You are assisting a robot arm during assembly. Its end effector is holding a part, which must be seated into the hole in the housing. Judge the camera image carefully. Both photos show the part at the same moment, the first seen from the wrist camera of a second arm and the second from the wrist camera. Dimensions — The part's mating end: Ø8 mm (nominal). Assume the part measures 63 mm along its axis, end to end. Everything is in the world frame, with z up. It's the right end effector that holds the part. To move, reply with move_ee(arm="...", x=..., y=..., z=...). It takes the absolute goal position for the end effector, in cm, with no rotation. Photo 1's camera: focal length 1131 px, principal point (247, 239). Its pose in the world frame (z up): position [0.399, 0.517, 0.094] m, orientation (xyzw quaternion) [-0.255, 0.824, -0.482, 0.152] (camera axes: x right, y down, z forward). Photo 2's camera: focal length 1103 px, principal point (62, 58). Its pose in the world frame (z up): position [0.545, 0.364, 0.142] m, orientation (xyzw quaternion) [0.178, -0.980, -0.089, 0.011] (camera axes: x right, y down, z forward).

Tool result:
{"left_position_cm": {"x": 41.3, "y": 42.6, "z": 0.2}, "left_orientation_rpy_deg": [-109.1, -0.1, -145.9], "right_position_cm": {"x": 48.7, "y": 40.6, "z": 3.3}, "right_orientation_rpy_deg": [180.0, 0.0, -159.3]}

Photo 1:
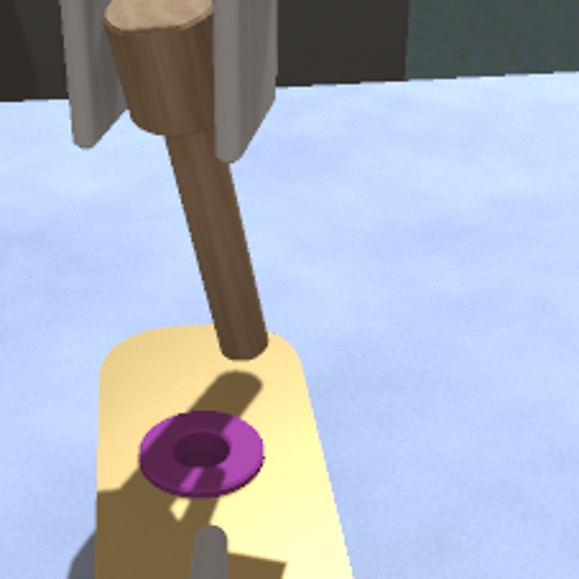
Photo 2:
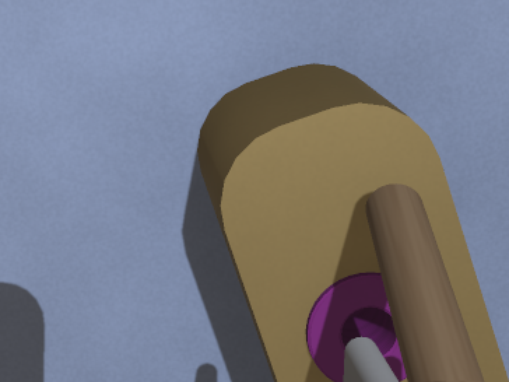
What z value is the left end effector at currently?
0.2
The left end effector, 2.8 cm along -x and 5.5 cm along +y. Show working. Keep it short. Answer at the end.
Now at {"x": 41.3, "y": 42.6, "z": 0.2}
Move by {"x": -2.8, "y": 5.5, "z": 0.0}
x: 41.3 - 2.8 = 38.5
y: 42.6 + 5.5 = 48.1
z: 0.2 + 0.0 = 0.2
=> move_ee(arm="left", x=38.5, y=48.1, z=0.2)
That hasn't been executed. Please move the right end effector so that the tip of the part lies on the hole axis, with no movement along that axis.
move_ee(arm="right", x=48.1, y=42.7, z=3.3)
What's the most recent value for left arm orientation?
[-109.1, -0.1, -145.9]
